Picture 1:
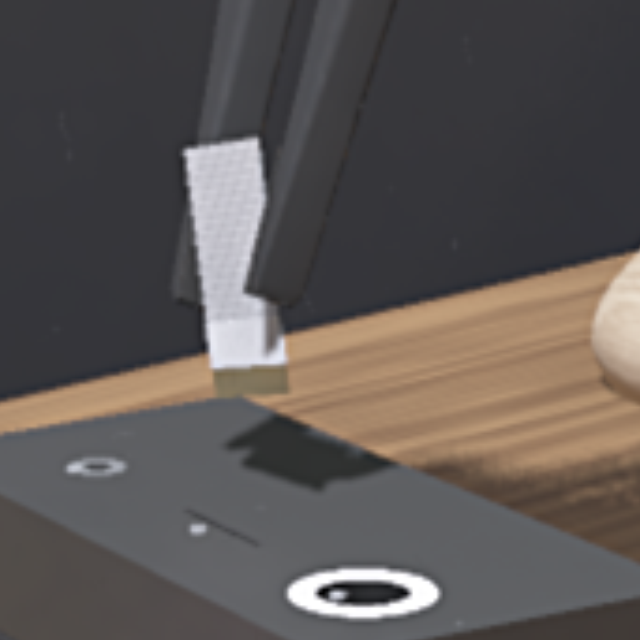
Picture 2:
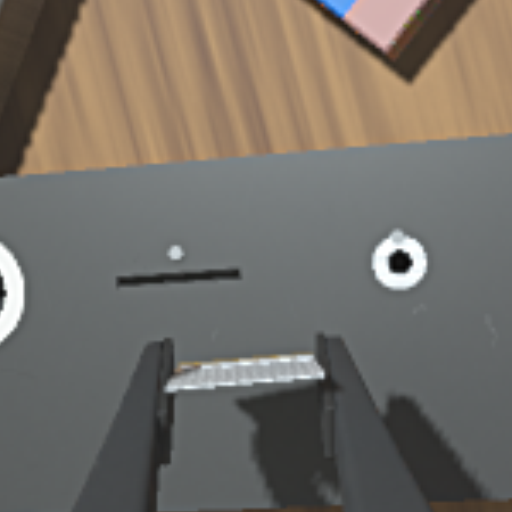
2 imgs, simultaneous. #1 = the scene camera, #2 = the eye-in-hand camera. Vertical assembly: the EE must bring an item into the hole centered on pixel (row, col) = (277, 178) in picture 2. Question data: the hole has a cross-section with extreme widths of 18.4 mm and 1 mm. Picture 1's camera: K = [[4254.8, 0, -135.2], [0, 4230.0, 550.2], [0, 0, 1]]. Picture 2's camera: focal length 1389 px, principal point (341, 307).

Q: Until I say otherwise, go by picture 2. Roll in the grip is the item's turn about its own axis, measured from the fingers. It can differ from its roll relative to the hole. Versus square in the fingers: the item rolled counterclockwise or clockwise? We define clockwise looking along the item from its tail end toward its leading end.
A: counterclockwise
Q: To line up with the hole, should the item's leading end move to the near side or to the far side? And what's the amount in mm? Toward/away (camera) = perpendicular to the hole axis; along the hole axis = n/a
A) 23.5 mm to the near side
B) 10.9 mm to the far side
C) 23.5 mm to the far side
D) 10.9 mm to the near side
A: B
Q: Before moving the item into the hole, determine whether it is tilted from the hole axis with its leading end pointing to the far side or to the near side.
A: far side
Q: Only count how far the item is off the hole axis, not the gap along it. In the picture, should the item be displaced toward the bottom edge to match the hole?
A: No
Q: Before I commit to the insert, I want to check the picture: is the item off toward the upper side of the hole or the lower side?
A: It's off toward the lower side in the picture.
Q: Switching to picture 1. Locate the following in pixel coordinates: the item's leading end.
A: (252, 396)
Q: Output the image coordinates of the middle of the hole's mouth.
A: (223, 526)
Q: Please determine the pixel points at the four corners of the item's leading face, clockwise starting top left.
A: (216, 398), (220, 397), (289, 393), (285, 394)
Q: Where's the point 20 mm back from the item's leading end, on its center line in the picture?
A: (233, 243)
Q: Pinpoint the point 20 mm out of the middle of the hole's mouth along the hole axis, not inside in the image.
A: (221, 374)
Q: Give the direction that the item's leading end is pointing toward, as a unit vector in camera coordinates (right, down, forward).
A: [0.13, 0.99, 0.07]
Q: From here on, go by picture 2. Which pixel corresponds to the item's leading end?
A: (245, 360)
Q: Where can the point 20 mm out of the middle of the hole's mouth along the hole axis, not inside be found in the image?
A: (134, 281)
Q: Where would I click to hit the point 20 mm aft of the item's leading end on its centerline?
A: (245, 372)
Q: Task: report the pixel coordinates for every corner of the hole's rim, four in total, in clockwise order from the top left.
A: (118, 278), (239, 270), (239, 277), (118, 285)
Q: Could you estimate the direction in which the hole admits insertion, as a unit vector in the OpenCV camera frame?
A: [0.17, -0.04, 0.98]
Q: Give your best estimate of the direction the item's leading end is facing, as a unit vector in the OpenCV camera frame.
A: [-0.07, -0.04, 1.00]
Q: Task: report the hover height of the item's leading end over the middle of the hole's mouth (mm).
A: 12.6
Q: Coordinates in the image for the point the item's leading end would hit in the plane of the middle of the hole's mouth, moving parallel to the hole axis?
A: (266, 353)
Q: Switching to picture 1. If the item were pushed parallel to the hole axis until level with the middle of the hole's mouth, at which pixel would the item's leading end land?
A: (253, 489)
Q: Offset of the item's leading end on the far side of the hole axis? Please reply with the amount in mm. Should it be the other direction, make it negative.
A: 16.6
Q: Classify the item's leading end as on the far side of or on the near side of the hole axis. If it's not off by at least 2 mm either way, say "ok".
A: far side
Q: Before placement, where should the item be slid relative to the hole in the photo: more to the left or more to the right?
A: It should be slid more to the left.
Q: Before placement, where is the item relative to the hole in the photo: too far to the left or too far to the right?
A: It's too far to the right.
